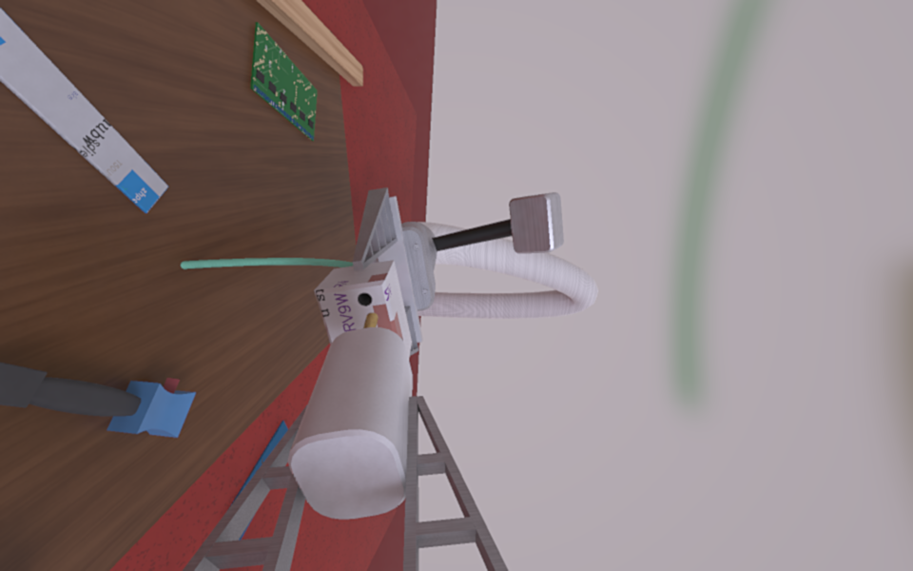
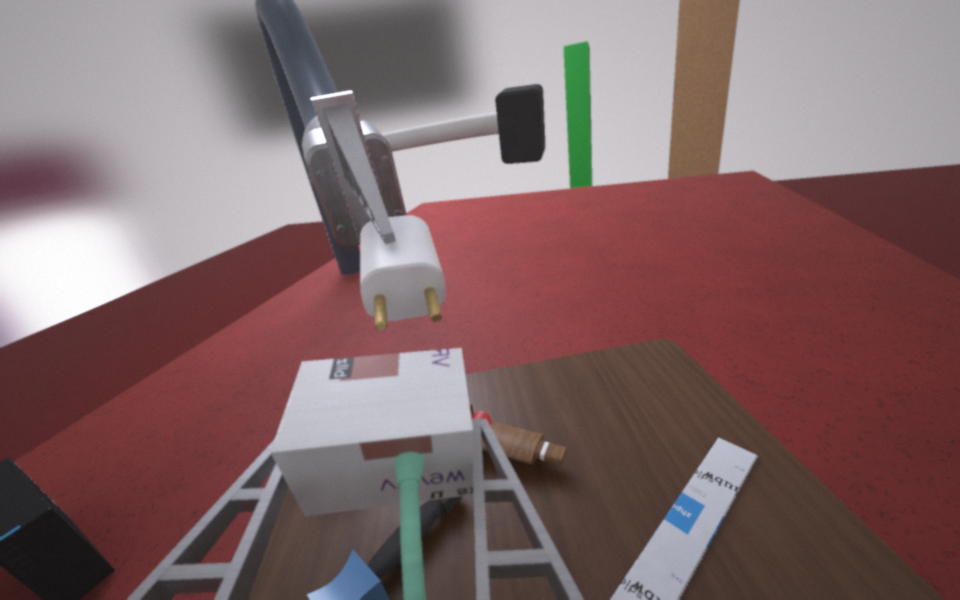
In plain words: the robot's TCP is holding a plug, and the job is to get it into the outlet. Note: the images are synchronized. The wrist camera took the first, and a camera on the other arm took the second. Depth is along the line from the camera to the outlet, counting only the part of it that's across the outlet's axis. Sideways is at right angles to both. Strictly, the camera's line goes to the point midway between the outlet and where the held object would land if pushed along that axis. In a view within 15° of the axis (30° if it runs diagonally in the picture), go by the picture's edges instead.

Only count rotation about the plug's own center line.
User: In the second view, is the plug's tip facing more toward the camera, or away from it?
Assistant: Toward

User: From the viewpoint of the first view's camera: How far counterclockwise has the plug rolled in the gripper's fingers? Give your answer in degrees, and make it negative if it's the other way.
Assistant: 6

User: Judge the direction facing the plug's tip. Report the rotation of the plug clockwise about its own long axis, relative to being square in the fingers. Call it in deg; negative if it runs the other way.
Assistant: 6
